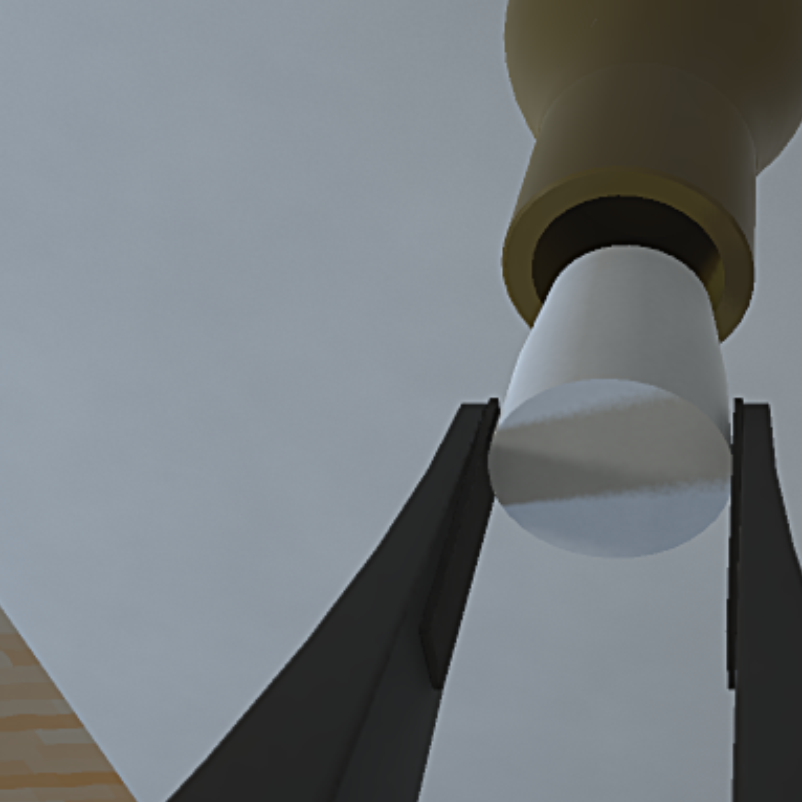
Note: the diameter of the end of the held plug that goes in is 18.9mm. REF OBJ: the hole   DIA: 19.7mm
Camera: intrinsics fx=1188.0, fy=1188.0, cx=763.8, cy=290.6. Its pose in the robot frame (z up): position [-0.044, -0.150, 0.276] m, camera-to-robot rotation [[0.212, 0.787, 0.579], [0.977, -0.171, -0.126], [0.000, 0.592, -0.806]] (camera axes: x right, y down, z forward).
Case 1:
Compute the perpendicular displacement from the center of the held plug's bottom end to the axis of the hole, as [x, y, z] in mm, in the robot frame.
[0.6, -1.0, 0.0]
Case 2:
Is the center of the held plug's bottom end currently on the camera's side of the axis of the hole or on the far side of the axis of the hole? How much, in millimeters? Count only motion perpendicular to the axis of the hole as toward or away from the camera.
0.9 mm to the camera's side
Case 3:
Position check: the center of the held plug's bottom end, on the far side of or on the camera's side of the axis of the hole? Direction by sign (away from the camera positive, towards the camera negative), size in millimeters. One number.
-0.9
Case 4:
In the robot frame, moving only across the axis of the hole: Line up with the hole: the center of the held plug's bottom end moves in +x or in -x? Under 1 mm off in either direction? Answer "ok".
ok
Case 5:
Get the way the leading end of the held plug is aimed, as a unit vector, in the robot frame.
[0.02, -0.03, -1.00]
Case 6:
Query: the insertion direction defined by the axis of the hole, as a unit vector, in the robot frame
[0.00, 0.00, -1.00]
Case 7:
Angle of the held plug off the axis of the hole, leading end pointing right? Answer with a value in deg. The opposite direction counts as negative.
-1
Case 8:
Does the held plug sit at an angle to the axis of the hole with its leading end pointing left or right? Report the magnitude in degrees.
1° left
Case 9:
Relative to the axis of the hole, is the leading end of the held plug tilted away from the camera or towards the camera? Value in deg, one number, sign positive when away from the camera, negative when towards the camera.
+1
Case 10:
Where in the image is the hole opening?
(628, 277)
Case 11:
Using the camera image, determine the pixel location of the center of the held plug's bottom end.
(630, 314)
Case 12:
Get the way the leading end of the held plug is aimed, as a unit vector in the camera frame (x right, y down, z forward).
[-0.02, -0.57, 0.82]
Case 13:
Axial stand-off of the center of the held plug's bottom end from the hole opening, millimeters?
7.2 mm
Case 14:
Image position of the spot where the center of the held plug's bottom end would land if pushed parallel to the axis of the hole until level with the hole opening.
(636, 271)
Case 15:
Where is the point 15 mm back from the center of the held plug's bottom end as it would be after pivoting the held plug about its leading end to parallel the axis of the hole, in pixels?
(614, 419)
